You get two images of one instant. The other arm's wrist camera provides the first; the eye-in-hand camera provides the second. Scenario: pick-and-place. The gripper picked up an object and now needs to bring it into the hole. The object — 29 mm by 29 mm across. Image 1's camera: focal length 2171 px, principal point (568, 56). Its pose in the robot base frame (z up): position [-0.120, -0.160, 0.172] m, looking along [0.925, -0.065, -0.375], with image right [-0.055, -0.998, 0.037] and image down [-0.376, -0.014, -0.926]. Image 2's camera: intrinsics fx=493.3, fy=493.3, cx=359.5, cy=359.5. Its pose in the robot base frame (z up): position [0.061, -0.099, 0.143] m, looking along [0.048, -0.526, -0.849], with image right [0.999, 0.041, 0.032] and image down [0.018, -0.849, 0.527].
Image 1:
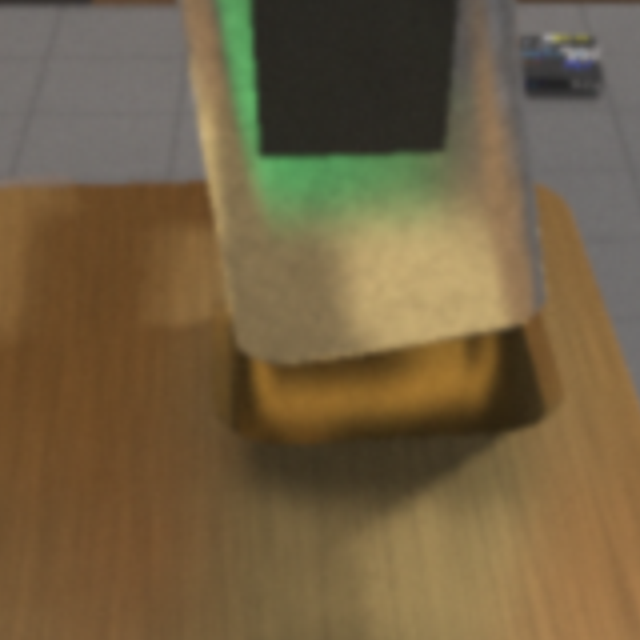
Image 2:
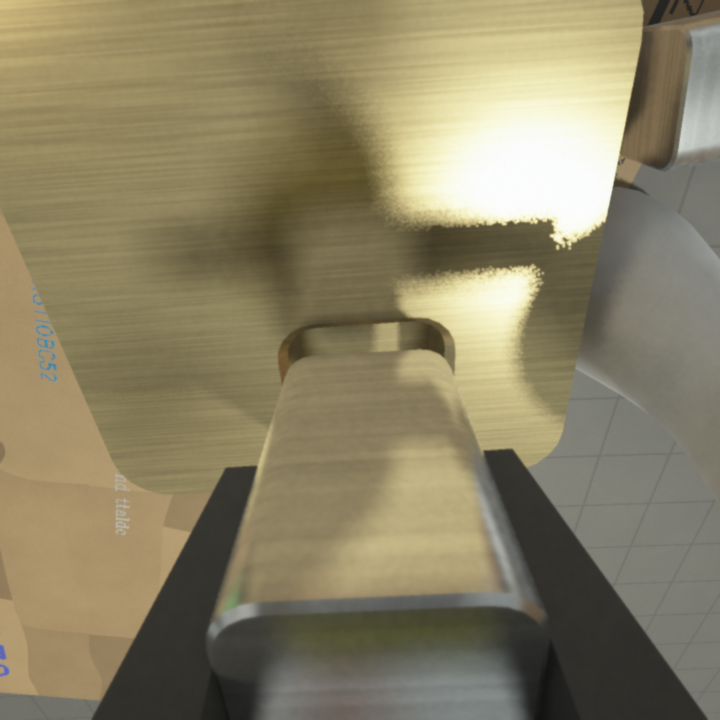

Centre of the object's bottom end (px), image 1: (385, 273)
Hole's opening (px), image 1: (382, 348)
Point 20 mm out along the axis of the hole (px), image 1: (383, 163)
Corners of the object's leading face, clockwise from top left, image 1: (240, 228), (507, 188), (546, 324), (245, 371)
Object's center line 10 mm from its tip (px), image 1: (372, 182)
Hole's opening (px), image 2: (369, 396)
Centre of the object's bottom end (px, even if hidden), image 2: (370, 423)
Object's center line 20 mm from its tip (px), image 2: (373, 497)
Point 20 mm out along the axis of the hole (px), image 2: (375, 469)
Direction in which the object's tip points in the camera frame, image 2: [0.00, -0.42, 0.91]
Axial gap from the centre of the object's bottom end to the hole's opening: 8.3 mm
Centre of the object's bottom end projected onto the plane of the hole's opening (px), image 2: (368, 396)
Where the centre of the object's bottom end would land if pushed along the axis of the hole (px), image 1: (384, 348)
